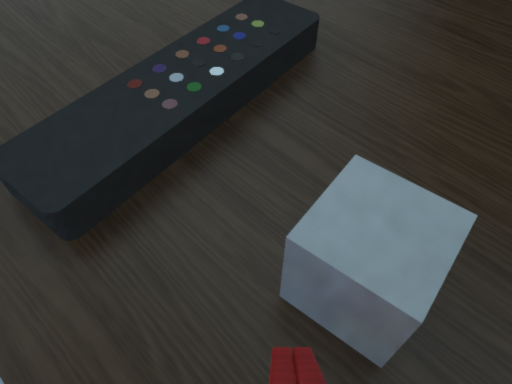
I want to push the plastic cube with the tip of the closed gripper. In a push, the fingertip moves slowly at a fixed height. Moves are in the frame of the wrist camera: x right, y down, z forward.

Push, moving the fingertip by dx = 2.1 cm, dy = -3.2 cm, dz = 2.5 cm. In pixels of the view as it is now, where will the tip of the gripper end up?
(346, 250)

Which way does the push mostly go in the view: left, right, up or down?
up

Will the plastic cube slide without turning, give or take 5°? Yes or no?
No

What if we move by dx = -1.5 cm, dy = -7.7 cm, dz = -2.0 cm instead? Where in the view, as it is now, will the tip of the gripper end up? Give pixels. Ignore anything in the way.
(234, 89)

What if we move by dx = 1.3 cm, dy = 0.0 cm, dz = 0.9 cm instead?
(331, 361)
